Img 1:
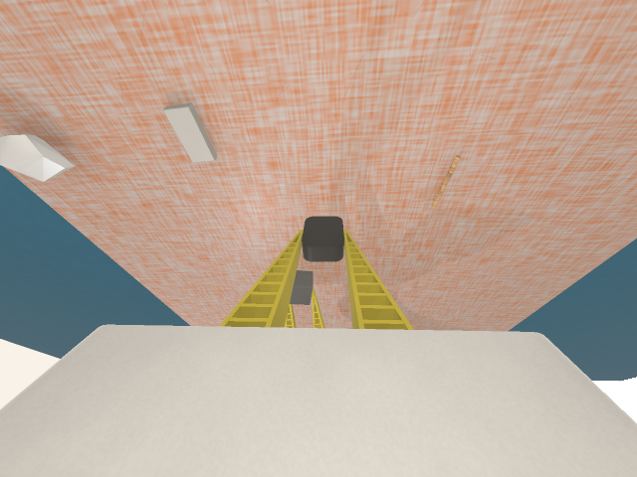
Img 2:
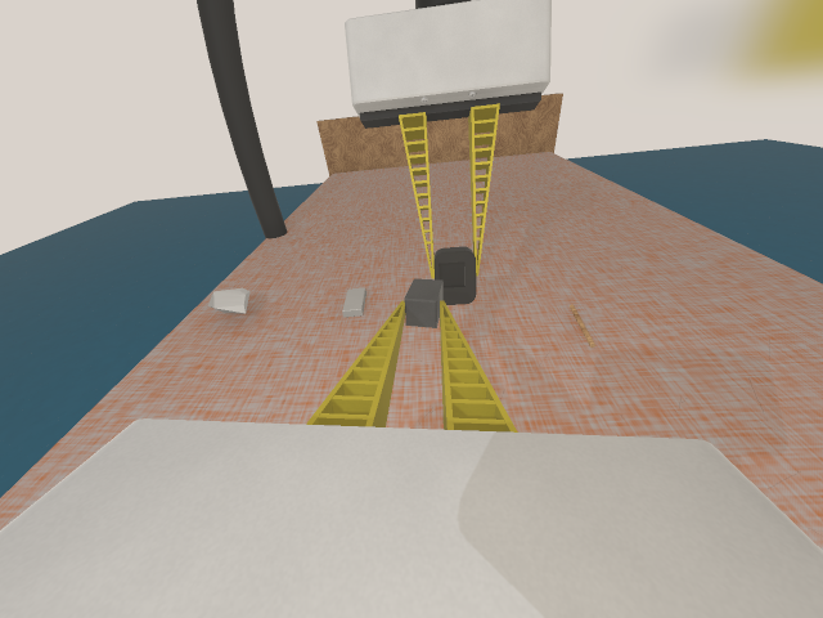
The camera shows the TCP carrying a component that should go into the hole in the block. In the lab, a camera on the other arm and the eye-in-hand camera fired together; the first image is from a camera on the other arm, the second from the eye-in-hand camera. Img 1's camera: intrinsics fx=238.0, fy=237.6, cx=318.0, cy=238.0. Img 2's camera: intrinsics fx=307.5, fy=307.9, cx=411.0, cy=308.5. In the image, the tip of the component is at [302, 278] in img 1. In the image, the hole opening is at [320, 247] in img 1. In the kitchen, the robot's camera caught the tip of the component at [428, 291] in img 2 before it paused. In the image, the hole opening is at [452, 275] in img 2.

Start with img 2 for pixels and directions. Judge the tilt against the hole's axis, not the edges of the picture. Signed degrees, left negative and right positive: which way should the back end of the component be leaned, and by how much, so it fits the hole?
+9.2°
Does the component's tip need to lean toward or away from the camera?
It needs to lean away from the camera.
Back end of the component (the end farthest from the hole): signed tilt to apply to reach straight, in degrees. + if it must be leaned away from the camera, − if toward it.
-6.2°
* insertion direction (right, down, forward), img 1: [-0.03, -0.81, -0.58]
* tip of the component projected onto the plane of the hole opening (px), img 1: [299, 248]
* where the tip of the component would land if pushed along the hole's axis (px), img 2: [429, 276]
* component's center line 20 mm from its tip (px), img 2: [423, 305]
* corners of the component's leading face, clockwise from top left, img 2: [415, 279], [441, 280], [441, 304], [416, 302]
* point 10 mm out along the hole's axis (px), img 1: [321, 256]
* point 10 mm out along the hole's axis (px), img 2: [452, 279]
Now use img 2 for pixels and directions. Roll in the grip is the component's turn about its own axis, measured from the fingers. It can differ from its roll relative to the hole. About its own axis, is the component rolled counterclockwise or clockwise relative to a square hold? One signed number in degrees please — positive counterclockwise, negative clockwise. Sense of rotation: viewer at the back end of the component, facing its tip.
0.5
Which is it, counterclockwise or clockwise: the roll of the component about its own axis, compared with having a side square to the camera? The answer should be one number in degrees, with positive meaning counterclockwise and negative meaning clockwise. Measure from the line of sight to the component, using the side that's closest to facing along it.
18.1
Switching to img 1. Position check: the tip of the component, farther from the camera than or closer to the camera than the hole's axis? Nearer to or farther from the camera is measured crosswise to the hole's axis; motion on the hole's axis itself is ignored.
farther
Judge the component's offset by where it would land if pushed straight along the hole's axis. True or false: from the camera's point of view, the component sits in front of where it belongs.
False
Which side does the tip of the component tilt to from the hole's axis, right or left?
right
